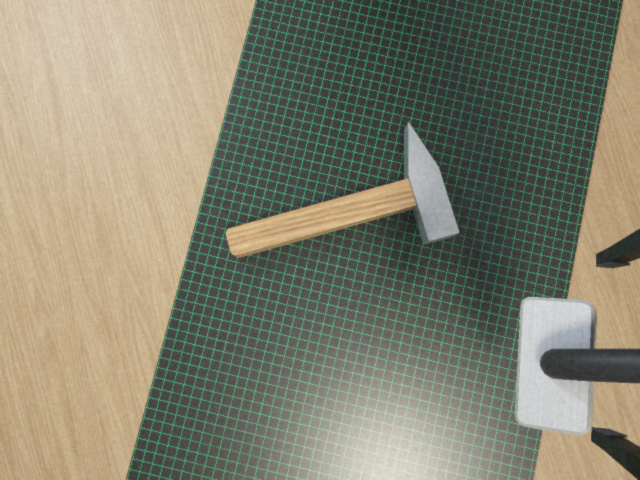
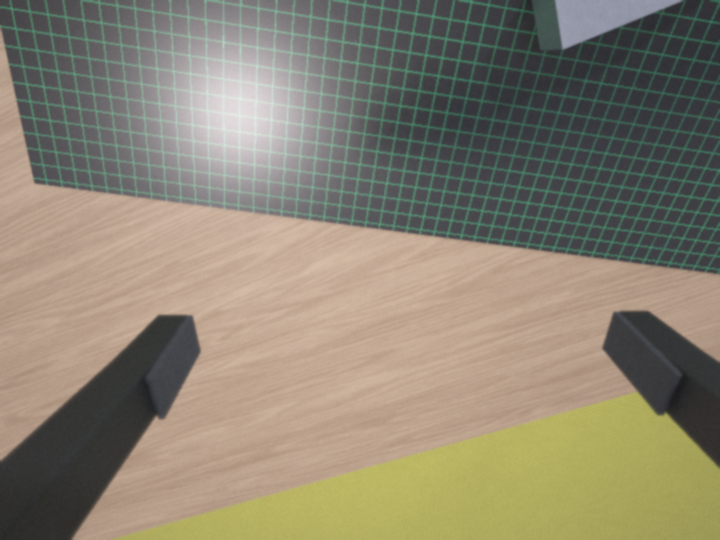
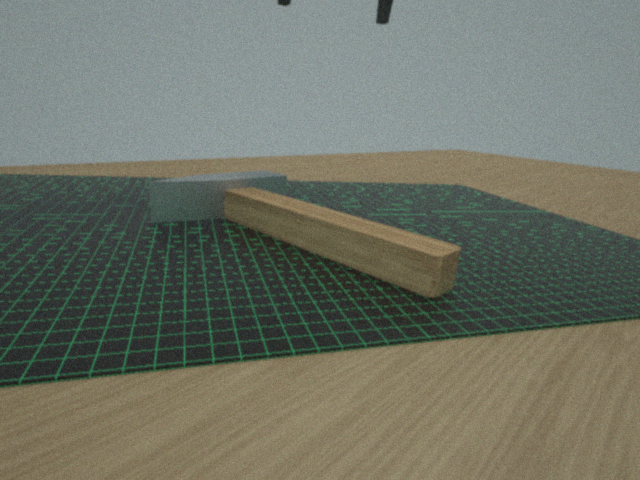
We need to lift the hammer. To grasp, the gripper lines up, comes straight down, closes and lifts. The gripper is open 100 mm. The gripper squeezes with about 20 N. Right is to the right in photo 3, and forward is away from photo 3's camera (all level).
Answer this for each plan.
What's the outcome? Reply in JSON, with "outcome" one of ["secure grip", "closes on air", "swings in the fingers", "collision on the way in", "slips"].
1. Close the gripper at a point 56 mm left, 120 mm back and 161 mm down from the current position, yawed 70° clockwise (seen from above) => {"outcome": "secure grip"}
